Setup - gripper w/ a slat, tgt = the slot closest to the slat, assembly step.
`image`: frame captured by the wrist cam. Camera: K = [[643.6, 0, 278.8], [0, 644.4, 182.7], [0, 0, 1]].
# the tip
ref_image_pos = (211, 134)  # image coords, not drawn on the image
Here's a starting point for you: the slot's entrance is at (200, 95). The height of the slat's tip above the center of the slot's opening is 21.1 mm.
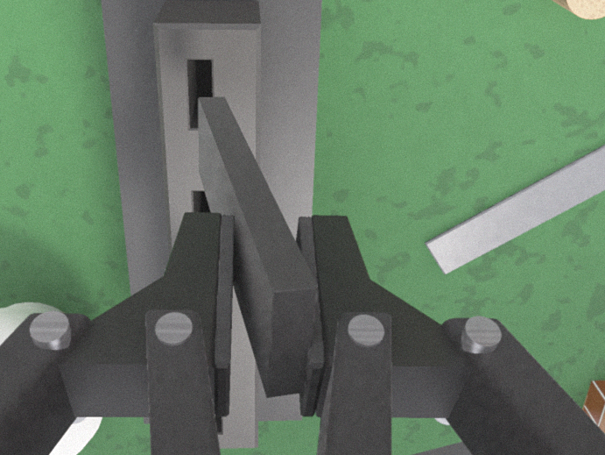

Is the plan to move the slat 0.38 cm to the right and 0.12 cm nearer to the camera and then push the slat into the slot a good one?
No. That move goes the wrong way. Tilt the slat's rear end 11.0° to the left, pivoting on its tip. Move the slat 0.38 cm to the left and 0.12 cm nearer to the camera. Then guide it straight in.
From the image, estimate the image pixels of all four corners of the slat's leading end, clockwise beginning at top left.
(198, 97), (224, 96), (223, 169), (198, 171)
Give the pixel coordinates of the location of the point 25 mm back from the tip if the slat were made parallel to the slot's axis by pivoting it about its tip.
(205, 185)
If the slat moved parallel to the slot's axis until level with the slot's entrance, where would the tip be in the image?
(215, 102)
